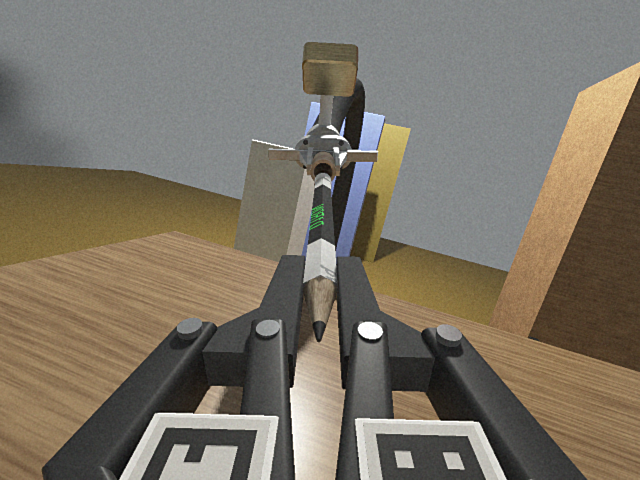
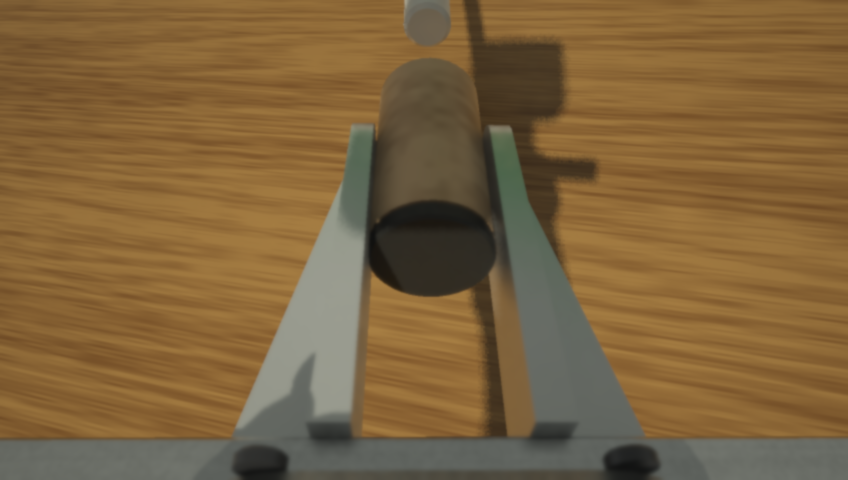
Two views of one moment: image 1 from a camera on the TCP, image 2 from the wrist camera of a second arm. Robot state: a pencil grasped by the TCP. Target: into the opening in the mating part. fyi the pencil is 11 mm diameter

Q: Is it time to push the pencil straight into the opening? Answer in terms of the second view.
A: Yes. It's lined up and straight, so push it straight in.
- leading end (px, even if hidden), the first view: (322, 180)
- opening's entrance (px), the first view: (323, 172)
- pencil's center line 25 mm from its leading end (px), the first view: (322, 191)
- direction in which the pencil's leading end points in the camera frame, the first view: [0.01, -0.42, 0.91]
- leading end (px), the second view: (427, 27)
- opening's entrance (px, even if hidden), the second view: (428, 101)
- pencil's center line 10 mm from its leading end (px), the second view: (427, 7)
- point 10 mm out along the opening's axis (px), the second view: (428, 73)
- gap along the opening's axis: 28.5 mm
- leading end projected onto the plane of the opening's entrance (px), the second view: (428, 99)
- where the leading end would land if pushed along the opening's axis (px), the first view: (323, 171)
